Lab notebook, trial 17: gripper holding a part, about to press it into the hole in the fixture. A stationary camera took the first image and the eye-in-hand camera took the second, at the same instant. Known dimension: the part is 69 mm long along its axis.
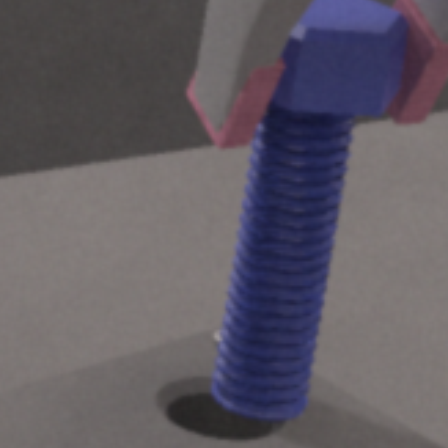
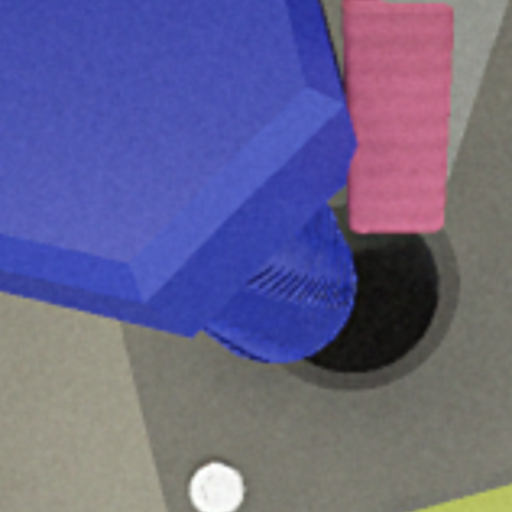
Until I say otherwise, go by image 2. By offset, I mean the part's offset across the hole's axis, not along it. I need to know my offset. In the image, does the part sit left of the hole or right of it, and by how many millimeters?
Left of it, 7.2 mm
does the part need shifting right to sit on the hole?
yes
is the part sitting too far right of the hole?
no
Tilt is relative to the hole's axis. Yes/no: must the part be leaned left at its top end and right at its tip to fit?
no
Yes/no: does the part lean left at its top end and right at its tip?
yes
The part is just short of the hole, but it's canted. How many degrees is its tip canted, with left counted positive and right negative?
-3°
